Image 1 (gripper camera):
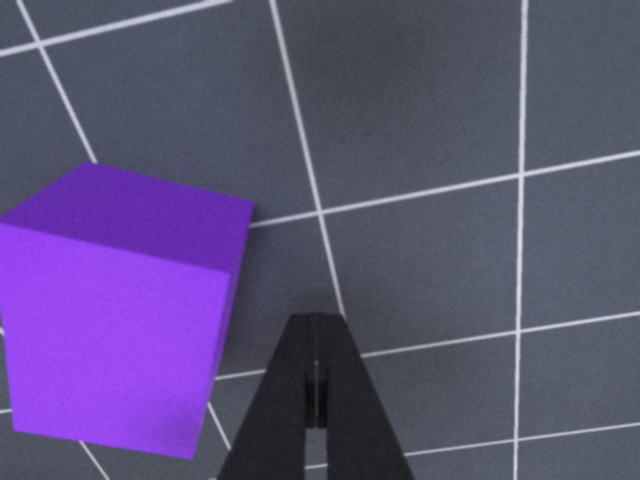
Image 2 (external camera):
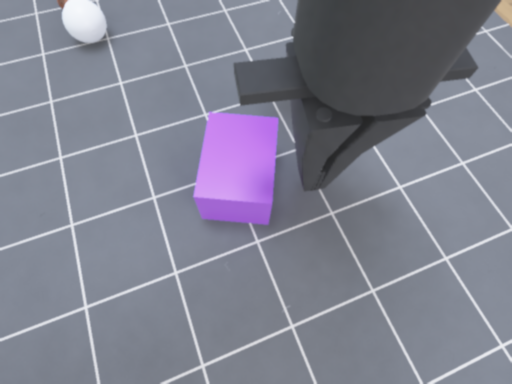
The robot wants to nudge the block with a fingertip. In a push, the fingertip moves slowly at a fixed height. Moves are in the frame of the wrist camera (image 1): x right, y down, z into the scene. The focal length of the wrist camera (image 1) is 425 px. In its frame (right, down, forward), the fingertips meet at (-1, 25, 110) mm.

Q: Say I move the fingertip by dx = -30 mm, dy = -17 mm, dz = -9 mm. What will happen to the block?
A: It slides, and turns counterclockwise by about 20° (seen from above).
